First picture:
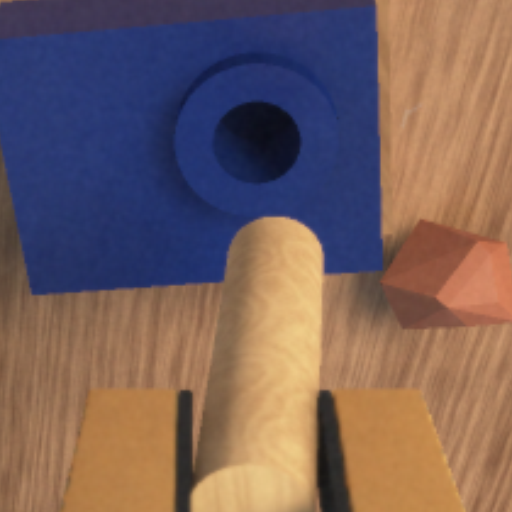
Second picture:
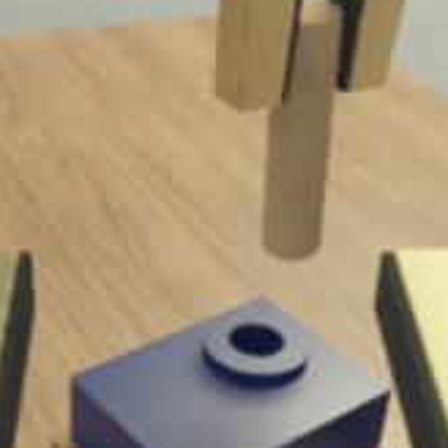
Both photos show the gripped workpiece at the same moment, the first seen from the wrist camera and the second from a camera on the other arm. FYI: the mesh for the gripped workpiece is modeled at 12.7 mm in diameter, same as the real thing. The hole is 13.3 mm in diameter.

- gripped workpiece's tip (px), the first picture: [275, 259]
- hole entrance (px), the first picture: [256, 143]
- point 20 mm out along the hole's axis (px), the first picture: [256, 203]
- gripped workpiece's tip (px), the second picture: [290, 244]
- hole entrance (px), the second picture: [256, 339]
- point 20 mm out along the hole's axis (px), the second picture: [265, 266]
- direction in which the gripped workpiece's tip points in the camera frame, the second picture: [0.00, 0.84, 0.54]
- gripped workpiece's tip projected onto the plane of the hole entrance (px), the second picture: [277, 347]
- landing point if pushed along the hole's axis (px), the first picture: [273, 170]

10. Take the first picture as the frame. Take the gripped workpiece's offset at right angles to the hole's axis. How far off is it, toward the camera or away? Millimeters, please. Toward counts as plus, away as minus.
-4.6 mm
